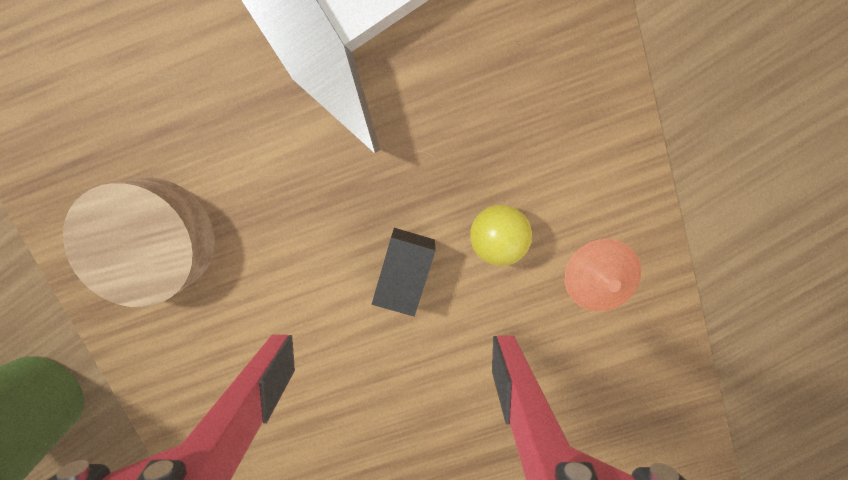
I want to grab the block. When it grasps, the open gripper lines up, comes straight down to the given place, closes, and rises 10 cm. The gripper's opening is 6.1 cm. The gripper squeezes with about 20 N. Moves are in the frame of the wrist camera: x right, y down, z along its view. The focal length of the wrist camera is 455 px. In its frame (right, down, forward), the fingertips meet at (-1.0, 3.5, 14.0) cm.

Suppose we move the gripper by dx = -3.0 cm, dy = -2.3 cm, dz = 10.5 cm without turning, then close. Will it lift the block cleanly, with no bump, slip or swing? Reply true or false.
false

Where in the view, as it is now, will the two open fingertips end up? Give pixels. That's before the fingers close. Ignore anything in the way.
(292, 261) and (406, 261)

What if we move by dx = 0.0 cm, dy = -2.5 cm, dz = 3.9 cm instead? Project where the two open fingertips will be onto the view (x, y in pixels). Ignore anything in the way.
(322, 263) and (477, 264)

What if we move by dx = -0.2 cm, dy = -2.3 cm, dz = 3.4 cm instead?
(312, 271) and (472, 271)
